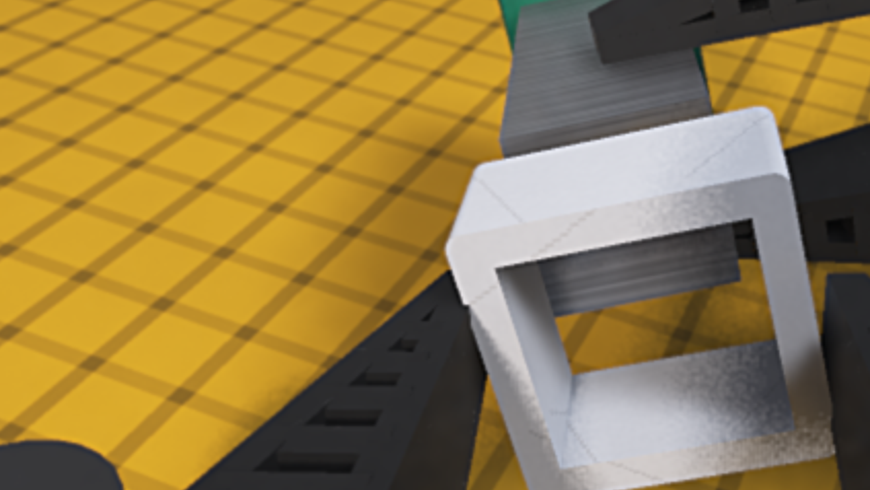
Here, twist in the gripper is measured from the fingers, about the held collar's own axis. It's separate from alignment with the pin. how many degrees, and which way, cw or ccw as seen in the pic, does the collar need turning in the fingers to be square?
13° cw
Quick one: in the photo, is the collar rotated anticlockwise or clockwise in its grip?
It's rotated anticlockwise in its grip.
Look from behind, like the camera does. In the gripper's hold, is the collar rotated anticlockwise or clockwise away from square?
It's rotated anticlockwise by 13 degrees.
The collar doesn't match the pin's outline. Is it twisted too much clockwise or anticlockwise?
anticlockwise
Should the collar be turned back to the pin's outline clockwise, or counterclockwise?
clockwise
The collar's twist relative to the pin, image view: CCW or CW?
CCW
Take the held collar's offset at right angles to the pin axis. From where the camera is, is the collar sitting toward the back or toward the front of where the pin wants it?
back
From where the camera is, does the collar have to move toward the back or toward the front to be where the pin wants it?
front
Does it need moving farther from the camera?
No.
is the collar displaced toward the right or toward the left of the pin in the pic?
toward the right
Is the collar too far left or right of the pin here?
right
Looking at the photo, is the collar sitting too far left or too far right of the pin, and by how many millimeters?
Too far right, 2 mm
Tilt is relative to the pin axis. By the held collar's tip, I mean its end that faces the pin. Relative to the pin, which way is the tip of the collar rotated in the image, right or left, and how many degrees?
Right, 4 degrees
